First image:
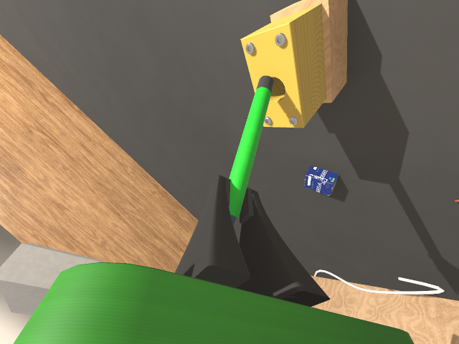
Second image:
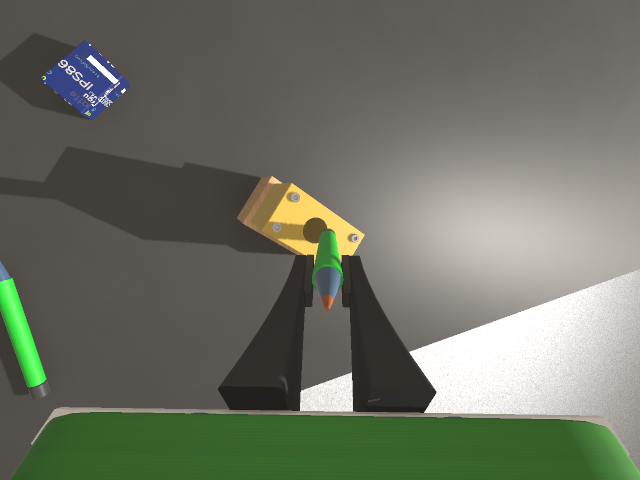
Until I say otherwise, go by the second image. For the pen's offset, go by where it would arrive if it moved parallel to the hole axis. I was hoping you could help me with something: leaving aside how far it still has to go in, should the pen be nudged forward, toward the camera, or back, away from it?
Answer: forward
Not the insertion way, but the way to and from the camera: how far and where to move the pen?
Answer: 6.9 mm closer to the camera
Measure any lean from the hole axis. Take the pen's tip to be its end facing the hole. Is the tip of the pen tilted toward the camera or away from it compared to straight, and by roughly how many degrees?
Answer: Away from the camera, 23°
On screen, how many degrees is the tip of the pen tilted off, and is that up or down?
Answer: 8°, up
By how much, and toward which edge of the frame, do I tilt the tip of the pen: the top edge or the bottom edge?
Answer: 8° toward the bottom edge
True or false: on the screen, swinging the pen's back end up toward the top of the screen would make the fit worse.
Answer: False
